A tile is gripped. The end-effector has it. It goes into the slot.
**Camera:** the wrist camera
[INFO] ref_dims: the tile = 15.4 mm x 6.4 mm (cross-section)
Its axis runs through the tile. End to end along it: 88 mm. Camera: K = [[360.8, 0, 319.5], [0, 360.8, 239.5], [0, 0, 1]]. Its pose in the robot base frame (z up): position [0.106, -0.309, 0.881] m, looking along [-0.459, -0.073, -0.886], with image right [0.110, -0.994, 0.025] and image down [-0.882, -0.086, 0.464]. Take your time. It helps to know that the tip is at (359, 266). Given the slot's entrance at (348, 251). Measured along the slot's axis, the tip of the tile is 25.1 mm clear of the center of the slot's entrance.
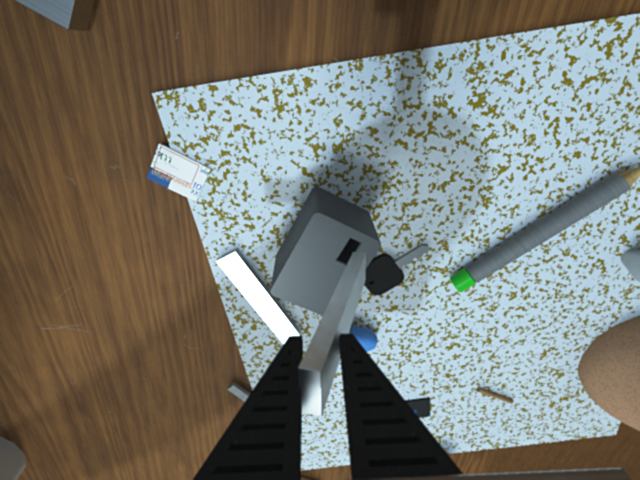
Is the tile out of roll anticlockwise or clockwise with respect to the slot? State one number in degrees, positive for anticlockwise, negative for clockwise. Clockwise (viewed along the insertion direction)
+30

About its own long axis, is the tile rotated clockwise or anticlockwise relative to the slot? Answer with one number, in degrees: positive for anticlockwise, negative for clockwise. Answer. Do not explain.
+30

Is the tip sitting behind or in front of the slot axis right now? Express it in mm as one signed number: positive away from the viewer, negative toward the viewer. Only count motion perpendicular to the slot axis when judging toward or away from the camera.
-5.0

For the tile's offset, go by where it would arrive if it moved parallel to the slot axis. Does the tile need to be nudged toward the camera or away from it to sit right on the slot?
Away from it

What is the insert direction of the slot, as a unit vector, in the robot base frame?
[0.00, 0.00, -1.00]

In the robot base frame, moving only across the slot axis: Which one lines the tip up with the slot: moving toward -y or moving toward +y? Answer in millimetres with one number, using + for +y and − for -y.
+2.0

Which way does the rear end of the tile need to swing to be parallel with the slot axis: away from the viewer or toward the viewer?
away

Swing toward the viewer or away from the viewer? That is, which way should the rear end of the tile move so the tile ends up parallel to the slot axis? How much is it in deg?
11 deg away

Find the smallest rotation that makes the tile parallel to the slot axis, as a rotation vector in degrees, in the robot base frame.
[17, -6, 0]

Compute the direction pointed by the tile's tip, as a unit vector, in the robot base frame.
[-0.10, -0.29, -0.95]
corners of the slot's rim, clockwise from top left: (350, 238), (360, 243), (346, 264), (336, 260)
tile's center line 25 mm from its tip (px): (350, 289)
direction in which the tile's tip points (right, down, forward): [0.25, -0.33, 0.91]
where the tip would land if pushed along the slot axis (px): (353, 242)
